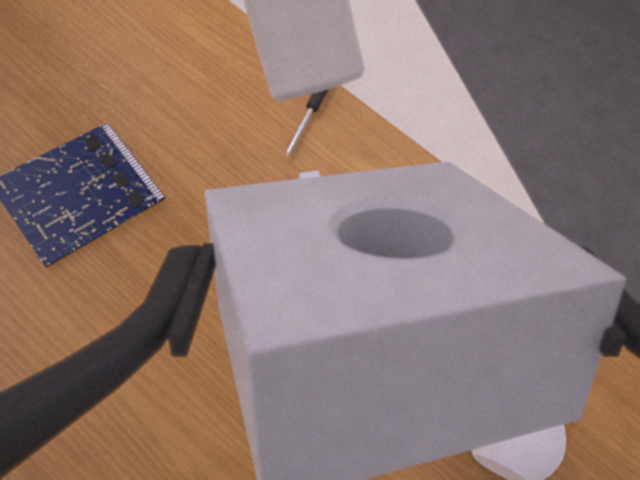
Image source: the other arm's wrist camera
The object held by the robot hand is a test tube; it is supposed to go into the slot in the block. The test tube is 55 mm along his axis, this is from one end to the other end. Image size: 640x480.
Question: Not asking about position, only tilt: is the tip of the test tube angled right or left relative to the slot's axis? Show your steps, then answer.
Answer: Tip at [319, 88]
10 mm back along its center line: [303, 26]
If it were straight, that would be at [318, 24]
The difference has a component of 16.6 px left
At about 6.23 px/mm, that's 16.6 / 6.23 = 2.7 mm
Its rear end leans asin(2.7 / 10) = 16° that way, so its tip points right
Final answer: right

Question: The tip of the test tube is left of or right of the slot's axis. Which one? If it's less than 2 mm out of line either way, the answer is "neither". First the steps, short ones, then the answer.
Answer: Tip at [319, 88], slot at [395, 224]
Gap along the axis ≈ 20.4 mm
Pushed straight in, it lands at [320, 200]
Its miss has a component of 75.6 px left
Scale that way ≈ 5.65 px/mm
Offset = 75.6 / 5.65 = 13.4 mm
Final answer: left

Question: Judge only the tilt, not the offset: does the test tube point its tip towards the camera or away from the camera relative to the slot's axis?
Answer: towards

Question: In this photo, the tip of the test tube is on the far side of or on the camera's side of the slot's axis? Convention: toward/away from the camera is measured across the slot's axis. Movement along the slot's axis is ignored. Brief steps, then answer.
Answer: Tip at [319, 88], slot at [395, 224]
Gap along the axis ≈ 20.4 mm
Pushed straight in, it lands at [320, 200]
Its miss has a component of 23.0 px away from the camera
Scale that way ≈ 2.41 px/mm
Offset = 23.0 / 2.41 = 9.5 mm
Final answer: far side

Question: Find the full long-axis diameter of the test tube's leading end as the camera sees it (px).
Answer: 87

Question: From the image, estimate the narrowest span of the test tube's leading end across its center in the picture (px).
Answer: 5

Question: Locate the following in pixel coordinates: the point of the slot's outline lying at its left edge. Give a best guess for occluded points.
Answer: [337, 223]

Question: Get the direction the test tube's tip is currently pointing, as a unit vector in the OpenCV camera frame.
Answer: [0.26, 0.91, 0.33]

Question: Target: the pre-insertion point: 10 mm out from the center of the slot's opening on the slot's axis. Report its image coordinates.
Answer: [399, 168]
